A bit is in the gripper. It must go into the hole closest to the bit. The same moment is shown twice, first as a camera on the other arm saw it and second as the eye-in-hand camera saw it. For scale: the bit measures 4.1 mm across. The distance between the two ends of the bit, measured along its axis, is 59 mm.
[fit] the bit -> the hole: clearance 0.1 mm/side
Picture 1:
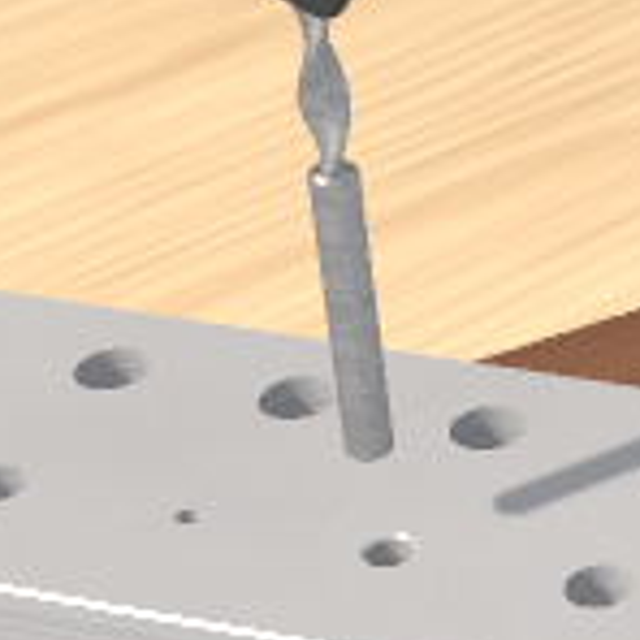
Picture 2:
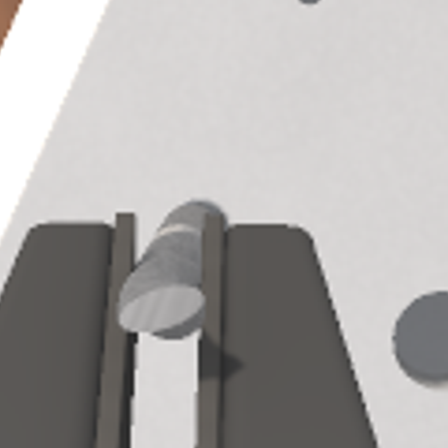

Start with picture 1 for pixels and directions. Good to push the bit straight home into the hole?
No. Tilt the bit's back end 3° to the left and 3° toward the viewer, pivoting on its leading end. Then slide it straight in.
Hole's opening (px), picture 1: x=389, y=550
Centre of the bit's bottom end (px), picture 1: x=370, y=450
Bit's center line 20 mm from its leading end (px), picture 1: x=342, y=242
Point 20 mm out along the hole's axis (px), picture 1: x=353, y=358
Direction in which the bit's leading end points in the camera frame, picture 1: [-0.01, 0.85, 0.52]
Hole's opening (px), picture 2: x=200, y=231
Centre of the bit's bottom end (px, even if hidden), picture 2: x=190, y=233
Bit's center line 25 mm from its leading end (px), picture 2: x=180, y=257
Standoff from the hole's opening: 1.06 cm
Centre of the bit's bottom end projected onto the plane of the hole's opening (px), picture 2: x=200, y=230
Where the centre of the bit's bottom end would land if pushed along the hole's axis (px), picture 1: x=388, y=550
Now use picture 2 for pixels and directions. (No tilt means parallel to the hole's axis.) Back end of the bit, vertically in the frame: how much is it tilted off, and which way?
2°, down
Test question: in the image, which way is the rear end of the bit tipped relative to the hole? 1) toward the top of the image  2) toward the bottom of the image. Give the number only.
2
